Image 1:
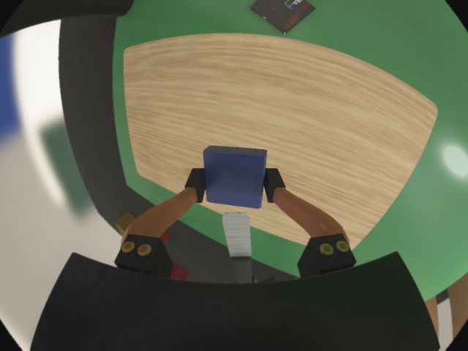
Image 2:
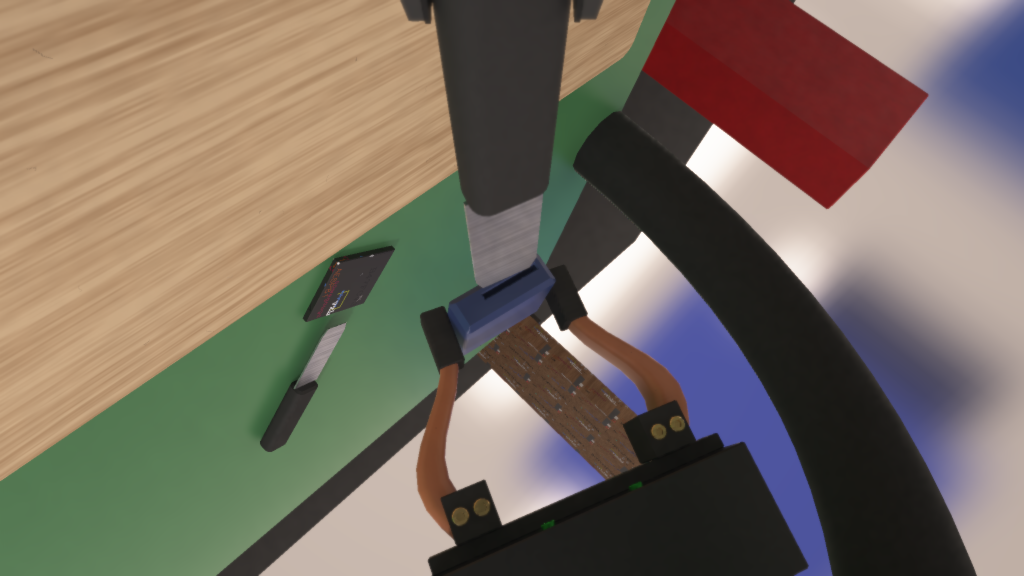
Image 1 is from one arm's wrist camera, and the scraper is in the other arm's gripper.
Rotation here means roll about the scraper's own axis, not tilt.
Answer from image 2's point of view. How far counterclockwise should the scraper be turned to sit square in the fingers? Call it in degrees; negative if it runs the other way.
-25
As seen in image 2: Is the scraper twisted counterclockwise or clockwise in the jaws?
Counterclockwise
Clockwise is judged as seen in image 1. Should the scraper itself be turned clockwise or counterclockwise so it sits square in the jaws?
Counterclockwise
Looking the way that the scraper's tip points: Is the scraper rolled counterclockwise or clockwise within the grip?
Counterclockwise
